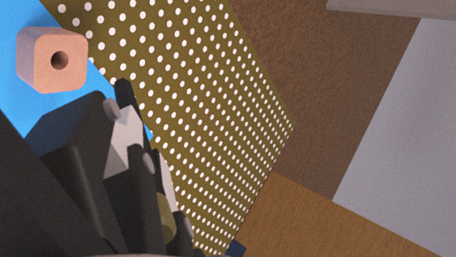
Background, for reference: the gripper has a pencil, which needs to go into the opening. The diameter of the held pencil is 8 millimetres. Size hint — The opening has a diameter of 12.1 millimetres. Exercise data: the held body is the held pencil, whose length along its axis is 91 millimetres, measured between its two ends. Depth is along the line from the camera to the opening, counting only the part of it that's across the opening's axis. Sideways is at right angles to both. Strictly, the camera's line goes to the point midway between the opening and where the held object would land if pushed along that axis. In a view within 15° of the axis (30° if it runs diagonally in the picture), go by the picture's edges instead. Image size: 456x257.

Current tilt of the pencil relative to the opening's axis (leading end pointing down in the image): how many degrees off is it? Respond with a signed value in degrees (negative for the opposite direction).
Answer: -17
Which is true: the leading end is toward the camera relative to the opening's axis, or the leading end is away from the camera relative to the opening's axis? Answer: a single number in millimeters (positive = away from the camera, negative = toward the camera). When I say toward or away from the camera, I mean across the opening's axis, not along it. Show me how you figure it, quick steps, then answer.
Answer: Leading end at (119, 76), opening at (59, 60)
Gap along the axis ≈ 64.5 mm
Pushed straight in, it lands at (59, 50)
Its miss has a component of 4.7 px toward the camera
Scale that way ≈ 1.47 px/mm
Offset = 4.7 / 1.47 = 3.2 mm
Answer: -3.2
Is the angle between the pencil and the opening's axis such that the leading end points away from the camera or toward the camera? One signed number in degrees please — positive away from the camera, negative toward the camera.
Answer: 25
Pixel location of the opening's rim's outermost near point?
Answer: (51, 56)
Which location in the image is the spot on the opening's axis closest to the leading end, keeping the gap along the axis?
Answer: (119, 89)
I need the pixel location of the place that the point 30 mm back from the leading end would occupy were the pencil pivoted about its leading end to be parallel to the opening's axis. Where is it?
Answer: (164, 95)
